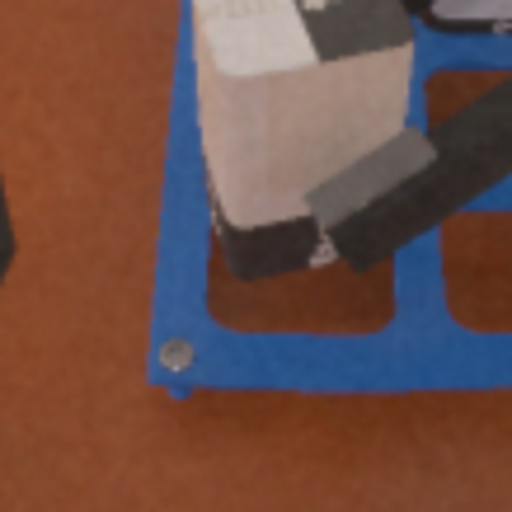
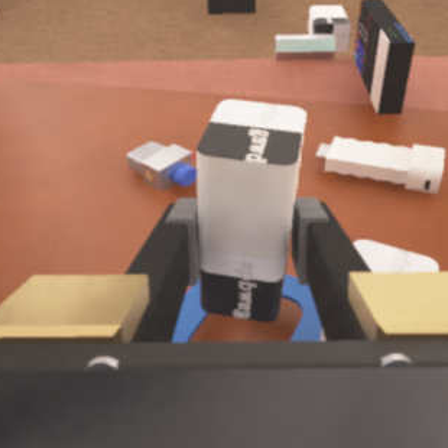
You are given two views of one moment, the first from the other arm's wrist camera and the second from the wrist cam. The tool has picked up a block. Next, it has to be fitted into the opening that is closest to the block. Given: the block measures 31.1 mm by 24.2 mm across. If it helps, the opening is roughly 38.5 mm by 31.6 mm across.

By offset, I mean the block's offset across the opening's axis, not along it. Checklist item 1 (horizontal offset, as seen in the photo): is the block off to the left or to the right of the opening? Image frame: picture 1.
Left
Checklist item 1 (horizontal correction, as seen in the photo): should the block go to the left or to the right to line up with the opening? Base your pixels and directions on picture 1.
Right
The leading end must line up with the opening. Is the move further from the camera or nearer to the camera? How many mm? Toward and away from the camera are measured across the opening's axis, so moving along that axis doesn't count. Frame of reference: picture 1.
Further, 0.8 mm
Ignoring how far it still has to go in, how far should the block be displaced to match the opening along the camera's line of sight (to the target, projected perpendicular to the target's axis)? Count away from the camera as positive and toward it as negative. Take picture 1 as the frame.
+0.8 mm
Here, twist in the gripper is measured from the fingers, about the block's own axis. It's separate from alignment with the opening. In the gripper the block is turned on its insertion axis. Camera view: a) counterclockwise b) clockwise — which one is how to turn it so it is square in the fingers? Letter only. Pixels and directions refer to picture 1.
a
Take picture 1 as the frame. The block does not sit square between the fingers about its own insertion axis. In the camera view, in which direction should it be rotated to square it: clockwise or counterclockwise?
Counterclockwise
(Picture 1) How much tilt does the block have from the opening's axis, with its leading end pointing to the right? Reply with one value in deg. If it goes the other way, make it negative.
2
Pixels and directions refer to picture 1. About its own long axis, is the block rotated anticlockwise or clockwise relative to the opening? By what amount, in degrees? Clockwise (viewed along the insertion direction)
Anticlockwise, 16°
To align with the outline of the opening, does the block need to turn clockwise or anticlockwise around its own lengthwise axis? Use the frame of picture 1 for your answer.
Clockwise
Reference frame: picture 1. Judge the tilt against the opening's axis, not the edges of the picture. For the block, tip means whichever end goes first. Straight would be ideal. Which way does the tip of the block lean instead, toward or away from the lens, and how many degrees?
Toward the lens, 3°
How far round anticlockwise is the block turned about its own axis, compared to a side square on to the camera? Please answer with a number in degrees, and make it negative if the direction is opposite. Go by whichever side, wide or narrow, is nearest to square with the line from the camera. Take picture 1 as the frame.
18
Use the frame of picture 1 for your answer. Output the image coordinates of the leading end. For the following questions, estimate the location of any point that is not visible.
(296,217)
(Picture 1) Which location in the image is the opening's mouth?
(301,267)
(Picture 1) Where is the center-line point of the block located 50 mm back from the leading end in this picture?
(300,30)
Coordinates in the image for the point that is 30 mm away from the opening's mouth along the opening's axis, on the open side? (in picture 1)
(308,185)
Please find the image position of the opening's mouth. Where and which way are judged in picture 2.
(246,326)
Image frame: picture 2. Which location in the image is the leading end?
(246,281)
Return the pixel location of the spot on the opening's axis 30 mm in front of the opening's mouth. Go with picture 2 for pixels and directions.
(245,263)
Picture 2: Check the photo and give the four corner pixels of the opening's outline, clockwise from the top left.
(232,276), (309,303), (265,389), (178,352)
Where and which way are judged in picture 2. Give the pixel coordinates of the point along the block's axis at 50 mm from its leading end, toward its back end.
(254,146)
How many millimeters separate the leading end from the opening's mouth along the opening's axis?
20.2 mm
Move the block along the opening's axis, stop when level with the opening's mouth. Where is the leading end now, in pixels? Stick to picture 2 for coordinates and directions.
(247,322)
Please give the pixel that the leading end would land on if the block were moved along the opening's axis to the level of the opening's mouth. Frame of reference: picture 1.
(292,269)
